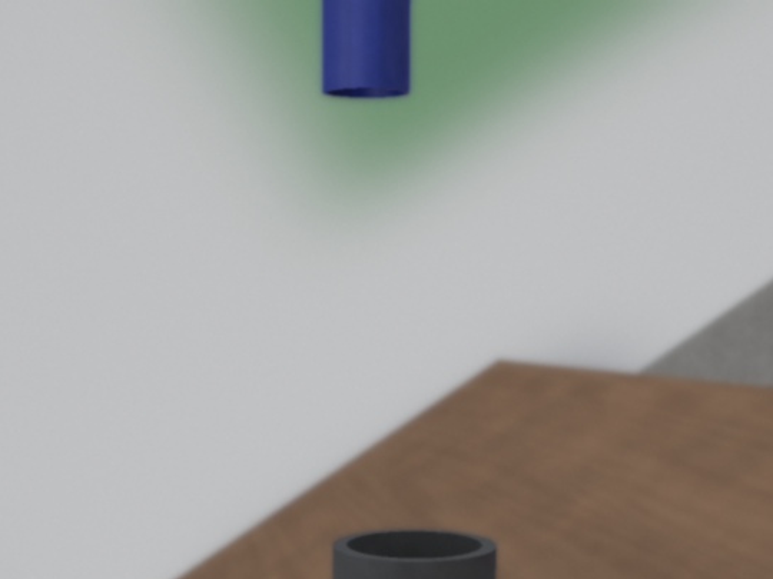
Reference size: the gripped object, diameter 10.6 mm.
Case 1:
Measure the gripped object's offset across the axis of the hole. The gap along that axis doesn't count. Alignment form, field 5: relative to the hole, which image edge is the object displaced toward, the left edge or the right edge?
Left edge
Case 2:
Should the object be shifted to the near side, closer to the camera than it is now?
Yes
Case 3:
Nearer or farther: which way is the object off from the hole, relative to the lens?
Farther
